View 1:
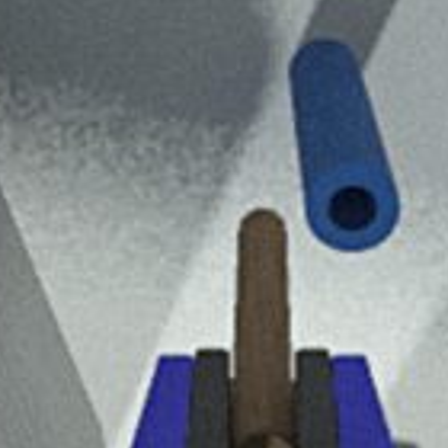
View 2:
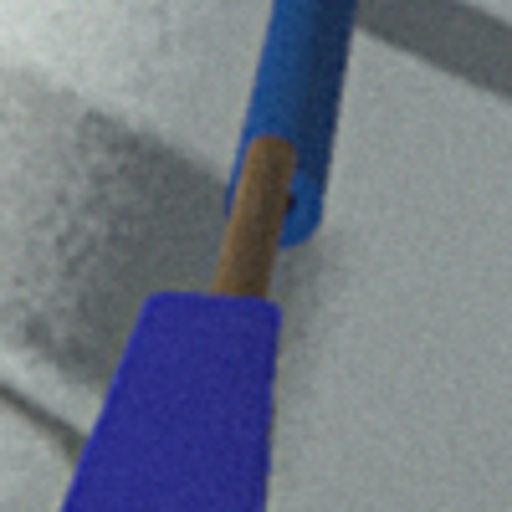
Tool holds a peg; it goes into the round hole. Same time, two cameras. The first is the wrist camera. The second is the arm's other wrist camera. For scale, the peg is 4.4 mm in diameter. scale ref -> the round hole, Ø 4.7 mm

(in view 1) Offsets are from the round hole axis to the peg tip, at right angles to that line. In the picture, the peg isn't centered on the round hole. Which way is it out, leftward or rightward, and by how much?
Leftward, 8 mm
